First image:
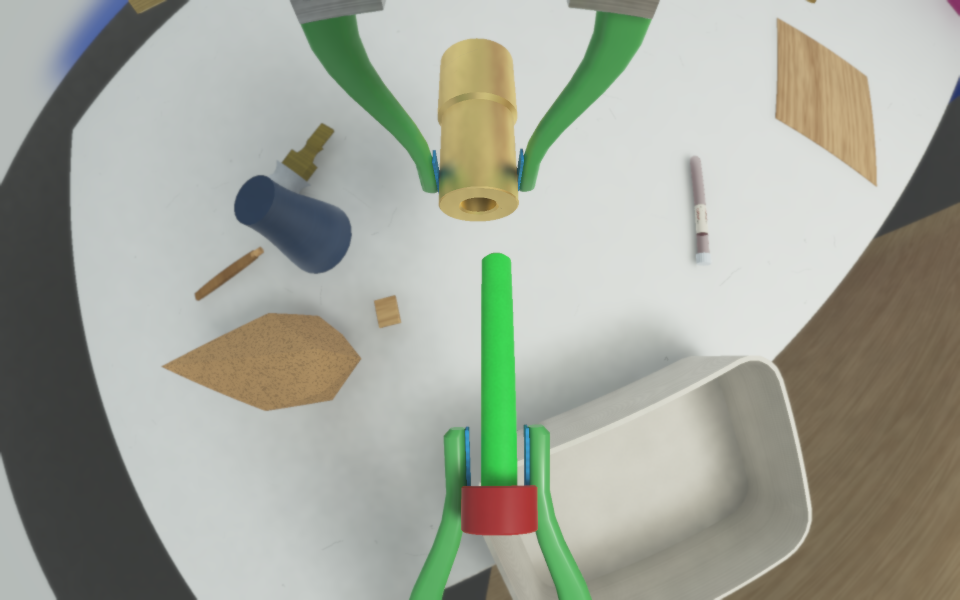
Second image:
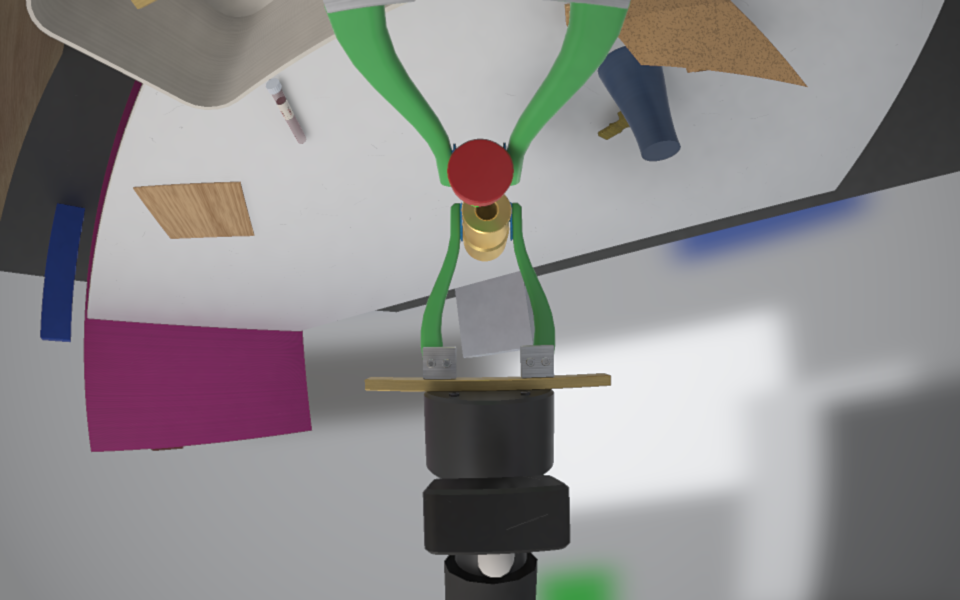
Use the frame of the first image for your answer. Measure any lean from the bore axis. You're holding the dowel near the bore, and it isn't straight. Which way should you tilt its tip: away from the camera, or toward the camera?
toward

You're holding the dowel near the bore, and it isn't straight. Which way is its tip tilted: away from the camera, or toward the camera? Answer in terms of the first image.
away

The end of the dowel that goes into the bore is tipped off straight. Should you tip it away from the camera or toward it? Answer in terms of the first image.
toward

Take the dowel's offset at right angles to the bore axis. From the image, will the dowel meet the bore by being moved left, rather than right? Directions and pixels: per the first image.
Yes

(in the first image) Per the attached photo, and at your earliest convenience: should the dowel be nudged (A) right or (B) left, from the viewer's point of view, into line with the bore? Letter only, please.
B

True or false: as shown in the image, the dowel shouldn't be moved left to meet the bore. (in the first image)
False
